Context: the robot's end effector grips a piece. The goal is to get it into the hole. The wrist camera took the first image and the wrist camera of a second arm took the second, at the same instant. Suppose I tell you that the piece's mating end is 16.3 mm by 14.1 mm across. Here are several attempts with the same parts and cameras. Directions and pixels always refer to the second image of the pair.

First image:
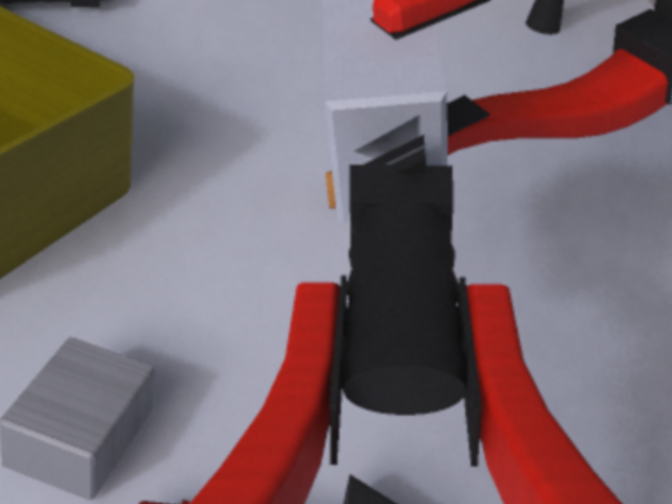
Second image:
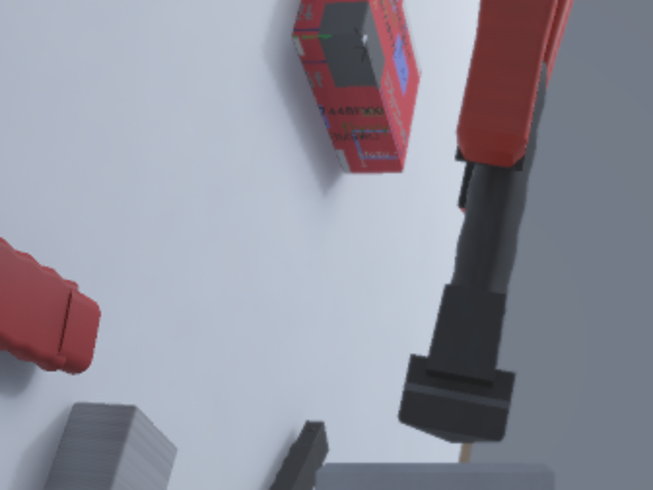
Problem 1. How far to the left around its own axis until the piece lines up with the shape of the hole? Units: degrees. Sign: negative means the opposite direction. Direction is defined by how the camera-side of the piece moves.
-4

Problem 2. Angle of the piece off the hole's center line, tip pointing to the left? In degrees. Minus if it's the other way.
11

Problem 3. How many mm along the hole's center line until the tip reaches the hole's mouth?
4.4 mm

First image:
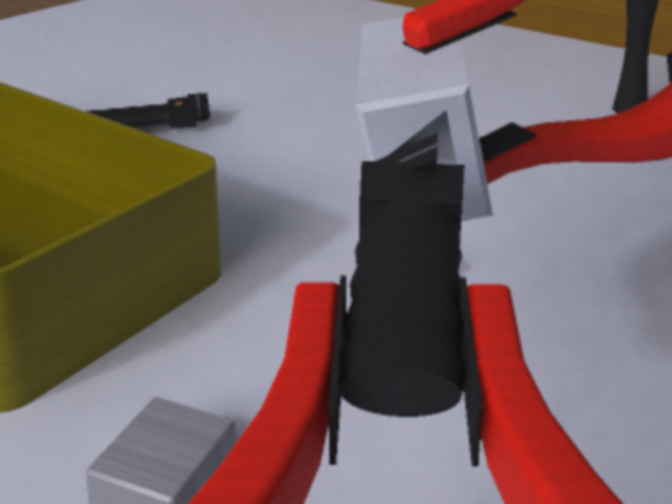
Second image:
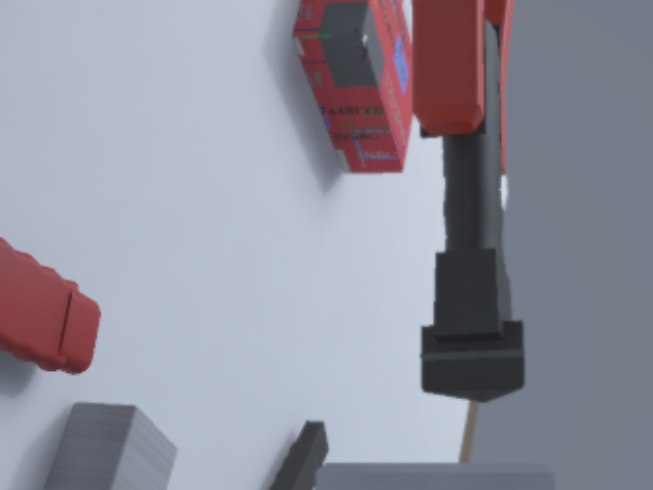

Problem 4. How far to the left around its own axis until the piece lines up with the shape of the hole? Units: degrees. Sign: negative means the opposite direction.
-12

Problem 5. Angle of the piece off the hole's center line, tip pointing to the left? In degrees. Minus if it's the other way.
-1

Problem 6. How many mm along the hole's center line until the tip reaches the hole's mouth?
11.1 mm
